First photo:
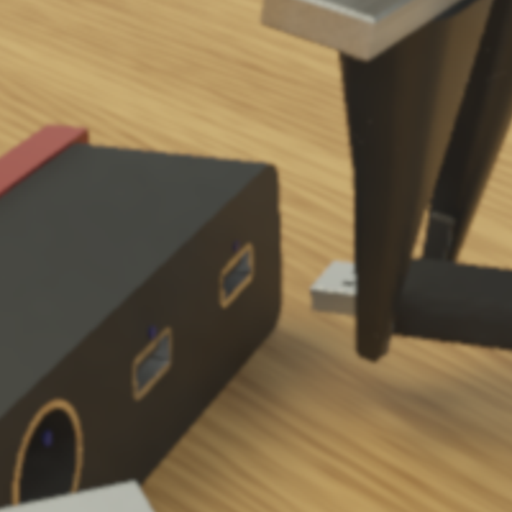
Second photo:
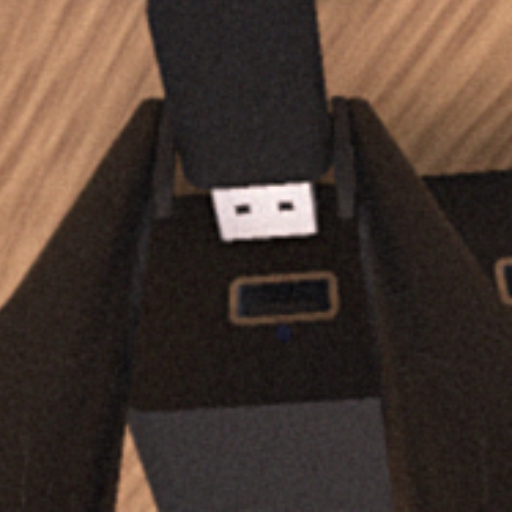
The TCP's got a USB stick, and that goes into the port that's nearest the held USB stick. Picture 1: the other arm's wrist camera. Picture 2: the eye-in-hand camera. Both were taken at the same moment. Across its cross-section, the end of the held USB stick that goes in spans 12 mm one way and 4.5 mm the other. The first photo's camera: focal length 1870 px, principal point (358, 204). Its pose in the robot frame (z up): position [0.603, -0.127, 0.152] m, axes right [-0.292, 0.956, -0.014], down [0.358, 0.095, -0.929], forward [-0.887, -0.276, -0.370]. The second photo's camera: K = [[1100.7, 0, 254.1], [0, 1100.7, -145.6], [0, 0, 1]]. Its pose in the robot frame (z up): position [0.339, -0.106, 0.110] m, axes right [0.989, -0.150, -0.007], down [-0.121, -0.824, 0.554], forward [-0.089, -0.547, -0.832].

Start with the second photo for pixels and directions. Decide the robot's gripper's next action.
It's lined up and straight, so push it straight in.
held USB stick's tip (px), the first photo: (321, 285)
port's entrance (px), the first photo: (236, 275)
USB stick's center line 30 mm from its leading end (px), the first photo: (490, 306)
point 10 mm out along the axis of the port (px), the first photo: (290, 281)
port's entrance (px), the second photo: (283, 298)
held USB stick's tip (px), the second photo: (269, 222)
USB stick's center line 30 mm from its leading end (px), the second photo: (239, 49)
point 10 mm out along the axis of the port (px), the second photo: (274, 251)
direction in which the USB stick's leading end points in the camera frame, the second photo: [0.12, 0.83, 0.55]
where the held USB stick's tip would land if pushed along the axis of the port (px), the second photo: (283, 298)
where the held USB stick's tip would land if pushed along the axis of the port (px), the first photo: (236, 275)
